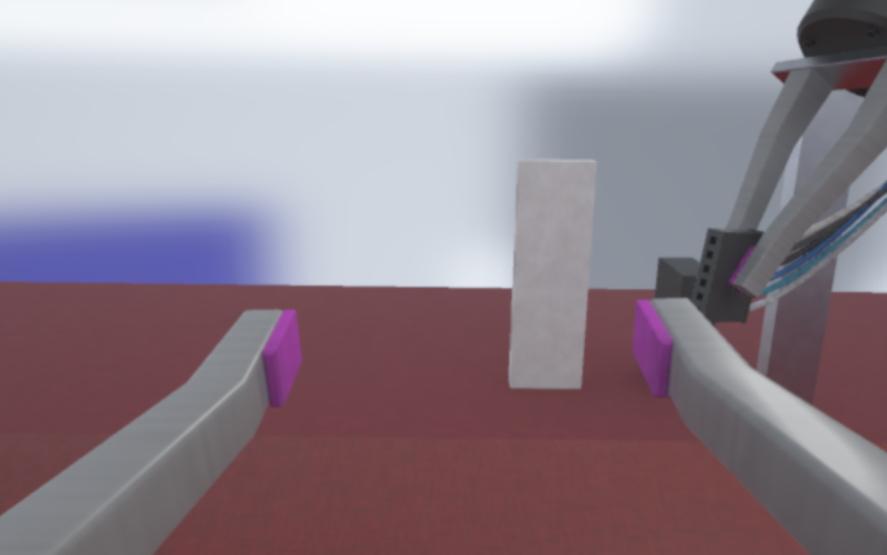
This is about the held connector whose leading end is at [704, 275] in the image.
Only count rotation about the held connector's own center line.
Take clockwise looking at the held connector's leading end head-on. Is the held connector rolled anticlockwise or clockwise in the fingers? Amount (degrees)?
clockwise, 5°
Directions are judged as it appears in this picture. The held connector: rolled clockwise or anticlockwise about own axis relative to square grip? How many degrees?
clockwise, 5°
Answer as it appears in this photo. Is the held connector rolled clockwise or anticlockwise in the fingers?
clockwise
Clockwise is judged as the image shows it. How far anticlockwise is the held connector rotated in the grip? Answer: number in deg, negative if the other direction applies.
-5
